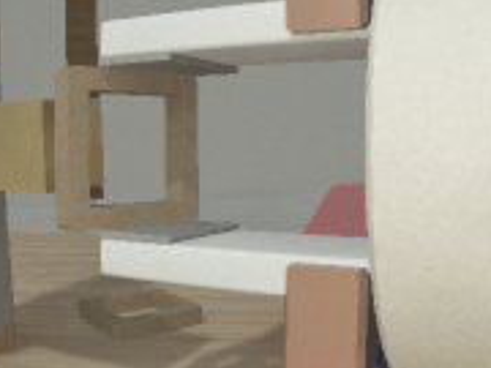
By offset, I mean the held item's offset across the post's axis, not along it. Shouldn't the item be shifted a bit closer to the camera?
Yes
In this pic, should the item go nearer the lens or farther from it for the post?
Nearer
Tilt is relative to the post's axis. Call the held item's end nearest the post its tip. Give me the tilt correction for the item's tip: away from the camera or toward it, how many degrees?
Toward the camera, 19°
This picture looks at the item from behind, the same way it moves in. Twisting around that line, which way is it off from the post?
Clockwise.
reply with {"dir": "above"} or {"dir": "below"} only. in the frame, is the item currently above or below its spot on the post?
{"dir": "below"}
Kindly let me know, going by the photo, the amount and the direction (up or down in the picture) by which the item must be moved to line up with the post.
Up, 0.9 mm
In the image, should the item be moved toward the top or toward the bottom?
Top
